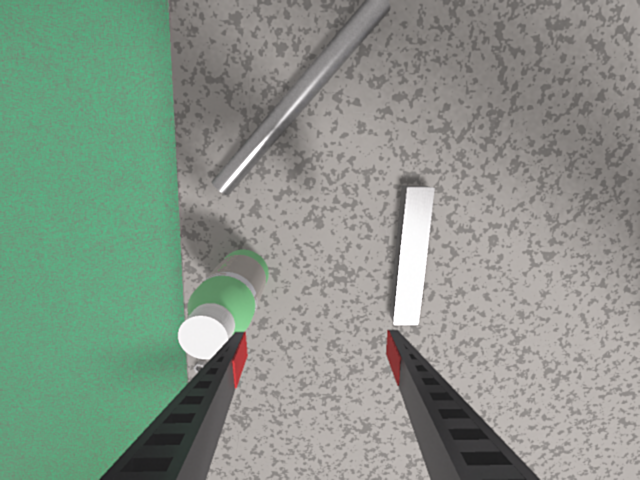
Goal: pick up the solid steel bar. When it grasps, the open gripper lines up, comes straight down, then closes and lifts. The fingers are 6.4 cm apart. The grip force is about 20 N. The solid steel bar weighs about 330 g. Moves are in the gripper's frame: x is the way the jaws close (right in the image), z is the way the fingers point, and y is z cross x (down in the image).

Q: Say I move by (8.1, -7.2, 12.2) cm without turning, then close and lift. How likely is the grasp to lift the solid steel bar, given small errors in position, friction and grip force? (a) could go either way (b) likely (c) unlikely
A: c

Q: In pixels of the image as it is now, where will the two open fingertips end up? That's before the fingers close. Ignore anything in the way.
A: (376, 171) and (456, 171)

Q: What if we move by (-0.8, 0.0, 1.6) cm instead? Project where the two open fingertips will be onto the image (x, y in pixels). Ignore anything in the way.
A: (239, 324) and (364, 323)

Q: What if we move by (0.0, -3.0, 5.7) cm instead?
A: (264, 245) and (367, 244)

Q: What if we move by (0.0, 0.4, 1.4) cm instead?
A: (253, 333) and (379, 331)

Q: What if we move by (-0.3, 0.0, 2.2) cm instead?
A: (251, 318) and (371, 317)

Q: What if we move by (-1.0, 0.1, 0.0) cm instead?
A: (225, 346) and (364, 344)

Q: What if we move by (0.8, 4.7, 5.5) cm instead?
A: (281, 354) and (375, 353)

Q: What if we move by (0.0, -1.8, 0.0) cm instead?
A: (244, 309) and (388, 307)

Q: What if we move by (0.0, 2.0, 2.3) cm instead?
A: (258, 349) and (374, 348)
